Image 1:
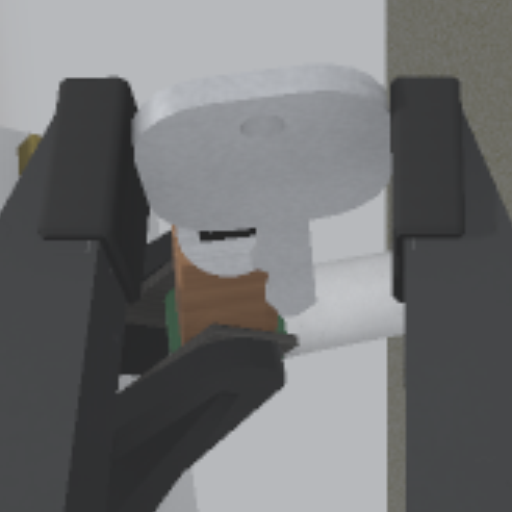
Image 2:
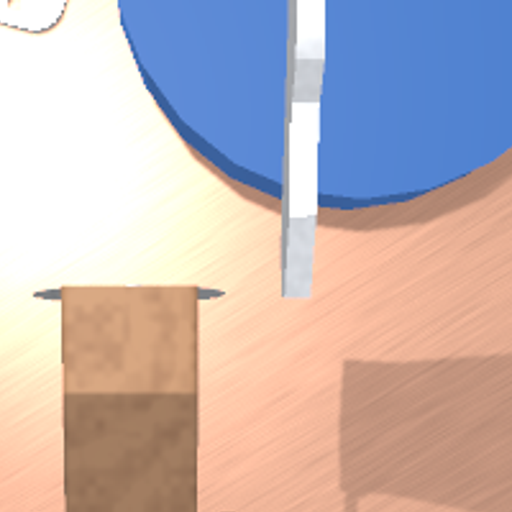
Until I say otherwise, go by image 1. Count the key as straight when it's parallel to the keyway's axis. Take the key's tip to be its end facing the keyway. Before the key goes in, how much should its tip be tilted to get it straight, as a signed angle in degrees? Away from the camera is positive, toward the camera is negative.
-2°

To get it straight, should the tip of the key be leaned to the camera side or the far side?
Lean it 2° to the camera side.

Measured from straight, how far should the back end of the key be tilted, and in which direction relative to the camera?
2°, away from the camera

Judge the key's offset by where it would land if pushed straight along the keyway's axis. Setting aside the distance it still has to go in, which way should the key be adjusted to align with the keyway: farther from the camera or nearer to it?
Farther

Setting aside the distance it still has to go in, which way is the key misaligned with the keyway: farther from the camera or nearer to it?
Nearer

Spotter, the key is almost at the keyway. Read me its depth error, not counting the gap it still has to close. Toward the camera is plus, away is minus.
+10 mm

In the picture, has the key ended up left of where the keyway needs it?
No

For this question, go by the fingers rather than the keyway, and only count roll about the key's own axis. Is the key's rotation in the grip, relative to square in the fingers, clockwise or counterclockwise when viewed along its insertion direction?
Counterclockwise

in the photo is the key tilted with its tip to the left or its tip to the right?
right

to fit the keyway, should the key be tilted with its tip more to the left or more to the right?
left
